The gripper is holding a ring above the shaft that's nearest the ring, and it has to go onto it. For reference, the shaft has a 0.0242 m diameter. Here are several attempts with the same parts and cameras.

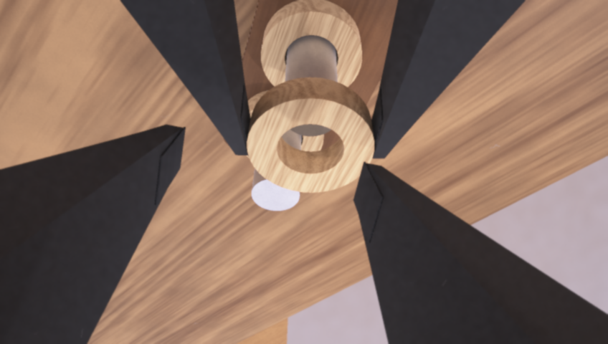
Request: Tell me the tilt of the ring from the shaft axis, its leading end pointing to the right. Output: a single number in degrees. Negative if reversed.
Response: 0
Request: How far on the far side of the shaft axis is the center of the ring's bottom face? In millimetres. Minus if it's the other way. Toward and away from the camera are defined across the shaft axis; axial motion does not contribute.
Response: 0.0
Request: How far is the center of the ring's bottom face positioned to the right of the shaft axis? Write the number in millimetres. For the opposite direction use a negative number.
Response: 0.0
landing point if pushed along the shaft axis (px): (310, 114)
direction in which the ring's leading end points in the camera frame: [0.02, -0.71, 0.70]

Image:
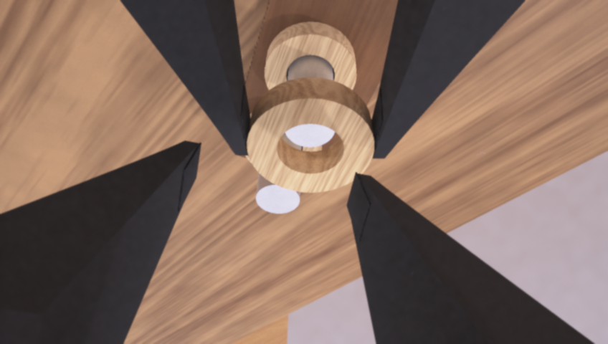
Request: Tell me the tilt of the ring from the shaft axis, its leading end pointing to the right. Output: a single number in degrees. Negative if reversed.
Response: 0
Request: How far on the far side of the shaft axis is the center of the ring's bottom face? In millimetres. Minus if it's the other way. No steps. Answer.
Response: -18.6
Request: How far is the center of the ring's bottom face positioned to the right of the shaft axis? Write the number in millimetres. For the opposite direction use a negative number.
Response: 0.4
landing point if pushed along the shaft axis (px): (311, 95)
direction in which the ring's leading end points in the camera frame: [0.02, -0.71, 0.70]

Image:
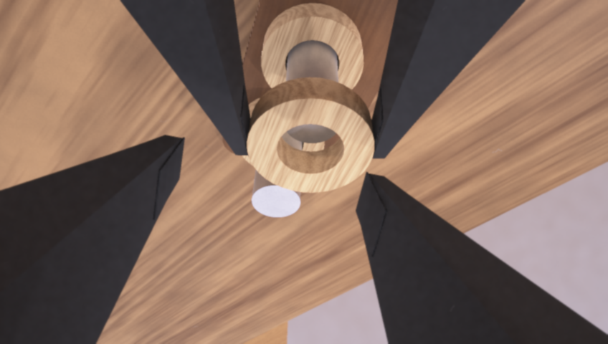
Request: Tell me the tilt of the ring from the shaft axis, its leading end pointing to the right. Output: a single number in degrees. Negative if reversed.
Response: 0
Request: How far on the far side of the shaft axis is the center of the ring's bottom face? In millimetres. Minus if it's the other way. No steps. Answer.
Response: -0.4
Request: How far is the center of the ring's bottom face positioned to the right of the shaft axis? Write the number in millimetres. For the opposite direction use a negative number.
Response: -0.5
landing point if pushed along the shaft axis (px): (310, 121)
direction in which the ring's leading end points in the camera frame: [0.02, -0.71, 0.70]

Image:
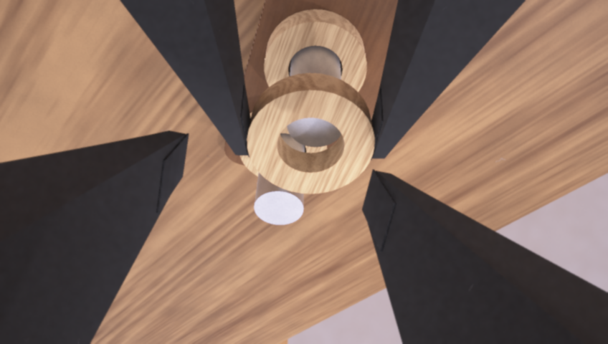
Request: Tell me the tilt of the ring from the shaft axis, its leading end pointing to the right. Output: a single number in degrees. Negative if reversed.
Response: 0
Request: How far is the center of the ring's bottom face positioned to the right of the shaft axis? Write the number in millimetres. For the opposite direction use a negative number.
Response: -2.2
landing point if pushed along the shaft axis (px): (310, 124)
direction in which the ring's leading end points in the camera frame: [0.01, -0.63, 0.77]

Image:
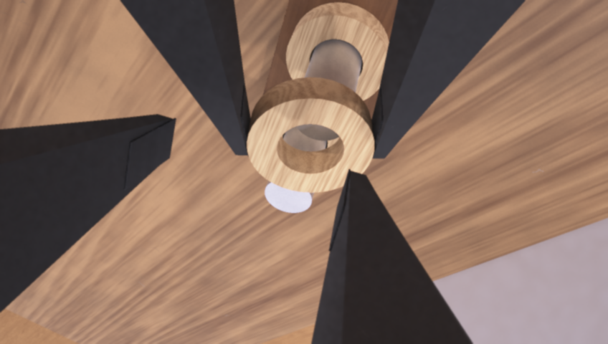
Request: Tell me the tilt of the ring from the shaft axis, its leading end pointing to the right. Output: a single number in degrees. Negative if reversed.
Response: -10
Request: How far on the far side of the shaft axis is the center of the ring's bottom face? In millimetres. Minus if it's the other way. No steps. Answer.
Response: 1.0
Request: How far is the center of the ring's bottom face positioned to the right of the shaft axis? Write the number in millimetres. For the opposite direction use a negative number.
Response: -2.8
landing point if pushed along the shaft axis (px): (313, 118)
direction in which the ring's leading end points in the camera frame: [0.02, -0.71, 0.70]

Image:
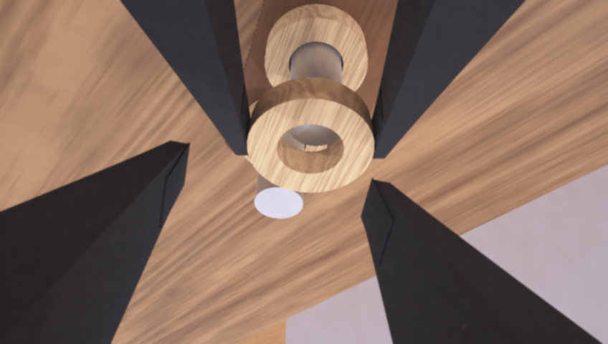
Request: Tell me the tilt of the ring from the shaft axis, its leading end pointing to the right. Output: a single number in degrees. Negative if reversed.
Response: 0
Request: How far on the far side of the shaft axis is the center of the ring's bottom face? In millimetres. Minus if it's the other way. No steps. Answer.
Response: -0.7
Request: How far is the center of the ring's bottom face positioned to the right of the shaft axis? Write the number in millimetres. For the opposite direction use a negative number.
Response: -2.2
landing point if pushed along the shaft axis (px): (310, 123)
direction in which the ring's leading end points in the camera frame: [0.02, -0.71, 0.70]

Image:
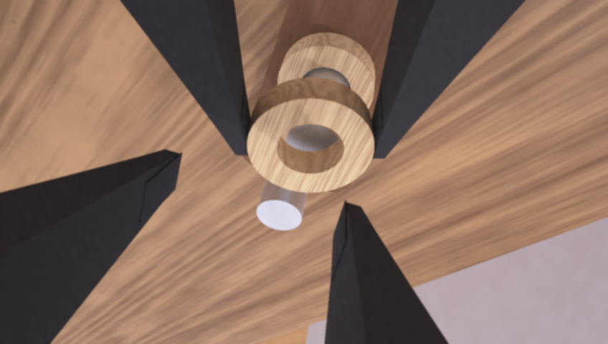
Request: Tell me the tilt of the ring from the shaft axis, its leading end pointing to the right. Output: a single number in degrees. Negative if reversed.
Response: -8
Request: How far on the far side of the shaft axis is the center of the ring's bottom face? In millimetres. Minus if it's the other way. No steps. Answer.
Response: -14.9
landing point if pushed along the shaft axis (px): (312, 118)
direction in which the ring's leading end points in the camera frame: [0.02, -0.71, 0.70]
